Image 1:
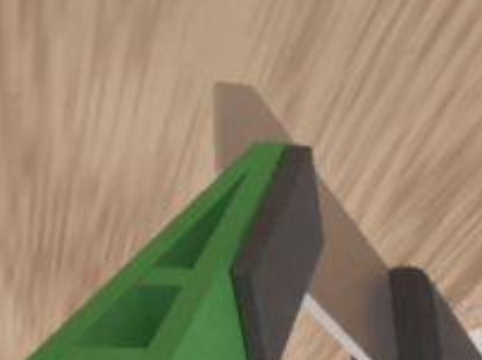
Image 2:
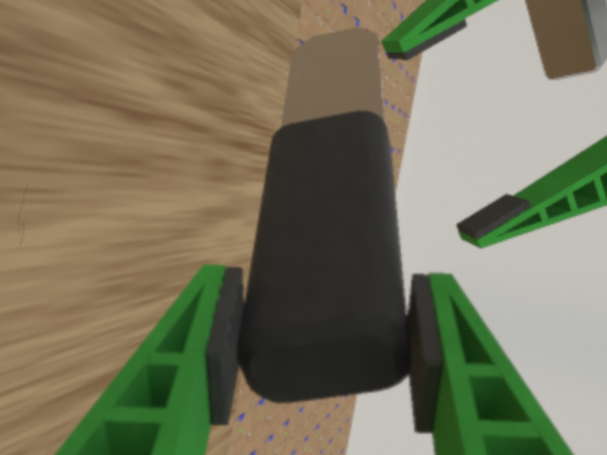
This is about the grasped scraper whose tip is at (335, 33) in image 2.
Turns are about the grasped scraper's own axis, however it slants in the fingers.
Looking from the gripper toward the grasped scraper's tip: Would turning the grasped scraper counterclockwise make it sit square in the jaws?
no
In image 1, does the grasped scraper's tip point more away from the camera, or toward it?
toward
